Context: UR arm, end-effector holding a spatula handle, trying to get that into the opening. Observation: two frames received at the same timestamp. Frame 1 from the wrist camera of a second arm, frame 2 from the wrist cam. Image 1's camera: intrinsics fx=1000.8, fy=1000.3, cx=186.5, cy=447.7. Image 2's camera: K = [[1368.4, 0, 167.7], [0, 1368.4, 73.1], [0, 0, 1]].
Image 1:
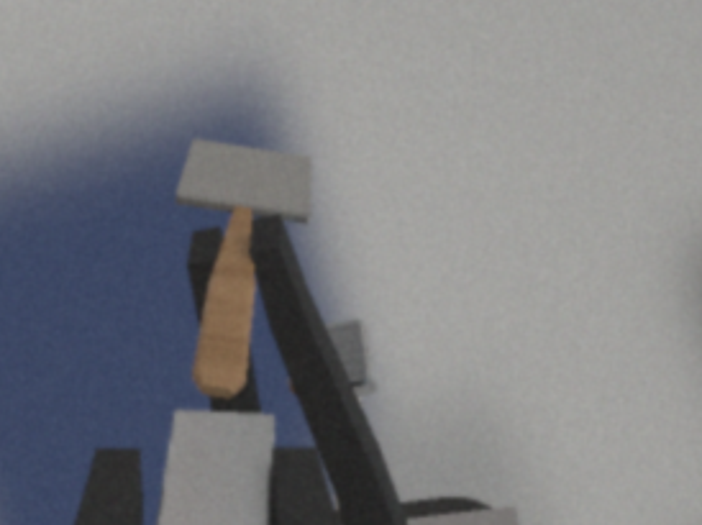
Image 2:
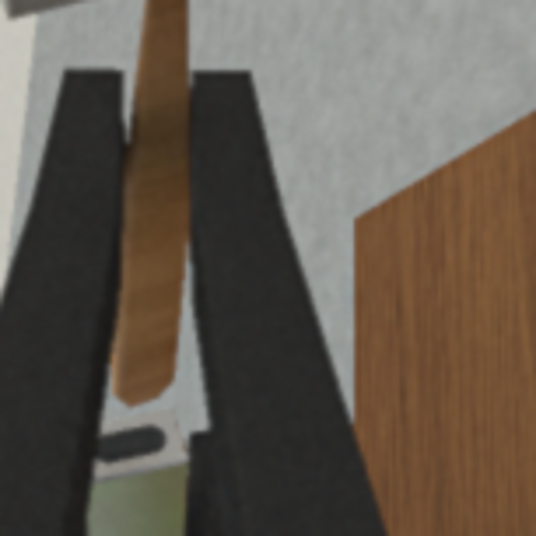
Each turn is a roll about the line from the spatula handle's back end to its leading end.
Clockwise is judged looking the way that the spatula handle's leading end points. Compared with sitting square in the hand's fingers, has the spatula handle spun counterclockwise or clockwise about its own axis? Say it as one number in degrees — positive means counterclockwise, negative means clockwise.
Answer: +22
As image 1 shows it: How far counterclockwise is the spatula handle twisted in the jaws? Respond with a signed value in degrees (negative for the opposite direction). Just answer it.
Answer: -22
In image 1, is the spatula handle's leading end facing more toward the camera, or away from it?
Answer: toward
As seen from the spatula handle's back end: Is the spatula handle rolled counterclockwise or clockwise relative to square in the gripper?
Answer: counterclockwise
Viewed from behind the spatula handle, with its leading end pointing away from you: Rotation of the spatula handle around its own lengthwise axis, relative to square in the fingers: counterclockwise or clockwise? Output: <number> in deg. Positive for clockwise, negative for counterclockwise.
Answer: -22
